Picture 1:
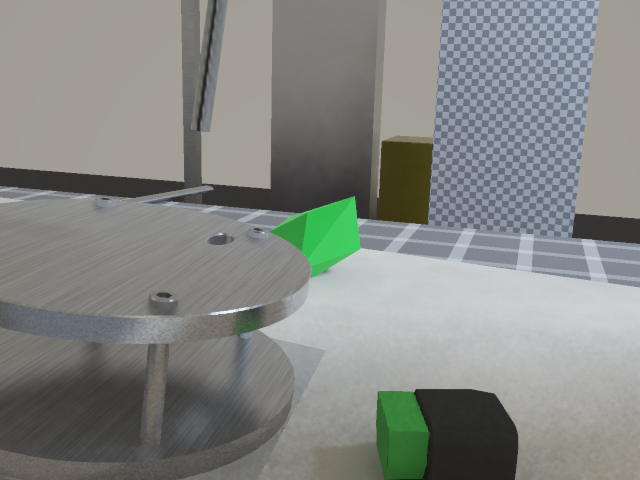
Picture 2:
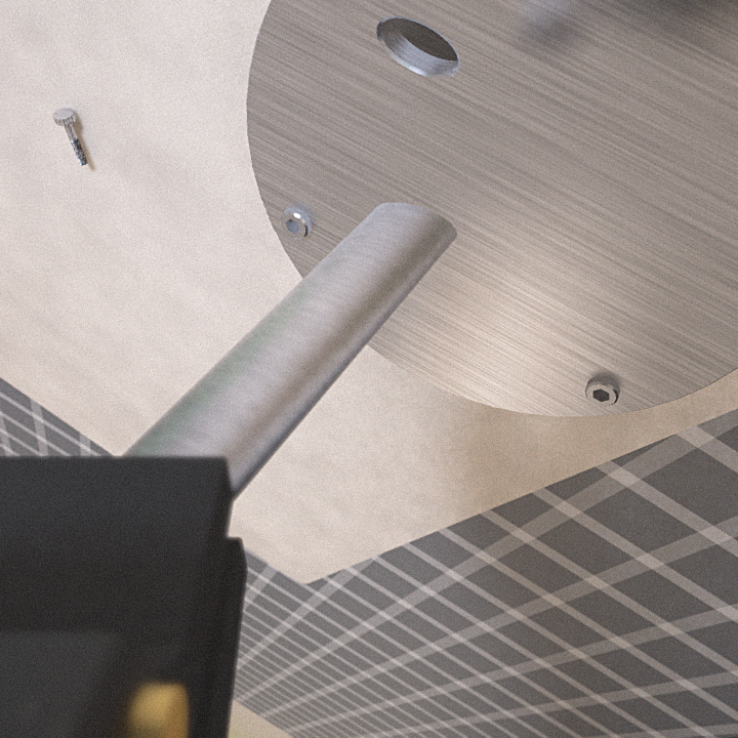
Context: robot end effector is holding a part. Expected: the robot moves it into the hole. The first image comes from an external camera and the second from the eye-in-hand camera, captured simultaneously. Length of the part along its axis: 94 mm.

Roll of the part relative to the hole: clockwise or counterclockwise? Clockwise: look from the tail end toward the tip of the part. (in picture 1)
counterclockwise
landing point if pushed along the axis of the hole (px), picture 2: (494, 113)
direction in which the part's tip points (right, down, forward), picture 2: [0.49, -0.60, 0.63]
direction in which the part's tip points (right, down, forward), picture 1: [-0.17, 0.97, 0.17]
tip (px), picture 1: (200, 130)
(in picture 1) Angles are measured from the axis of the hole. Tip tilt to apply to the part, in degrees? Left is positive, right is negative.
-2°
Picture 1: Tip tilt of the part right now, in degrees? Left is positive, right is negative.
+2°
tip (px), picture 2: (415, 222)
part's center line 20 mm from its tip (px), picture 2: (343, 300)
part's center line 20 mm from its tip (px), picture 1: (210, 59)
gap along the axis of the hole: 35.4 mm
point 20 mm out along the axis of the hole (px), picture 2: (368, 97)
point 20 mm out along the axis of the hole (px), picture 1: (227, 178)
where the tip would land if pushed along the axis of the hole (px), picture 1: (188, 248)
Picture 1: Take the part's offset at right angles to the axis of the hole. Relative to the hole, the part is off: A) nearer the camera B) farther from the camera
A
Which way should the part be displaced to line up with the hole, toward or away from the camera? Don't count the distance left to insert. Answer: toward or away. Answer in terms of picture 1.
away
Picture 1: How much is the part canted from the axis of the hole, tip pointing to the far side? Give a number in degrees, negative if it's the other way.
-4
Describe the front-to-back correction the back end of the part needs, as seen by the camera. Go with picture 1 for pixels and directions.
Leaning toward the camera
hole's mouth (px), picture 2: (417, 47)
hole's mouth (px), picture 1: (220, 238)
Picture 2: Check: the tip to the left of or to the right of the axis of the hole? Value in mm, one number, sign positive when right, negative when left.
14.4
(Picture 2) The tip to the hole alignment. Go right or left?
left
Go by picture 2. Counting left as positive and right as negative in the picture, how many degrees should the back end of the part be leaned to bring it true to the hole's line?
-5°
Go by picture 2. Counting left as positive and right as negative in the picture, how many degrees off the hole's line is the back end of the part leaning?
5°
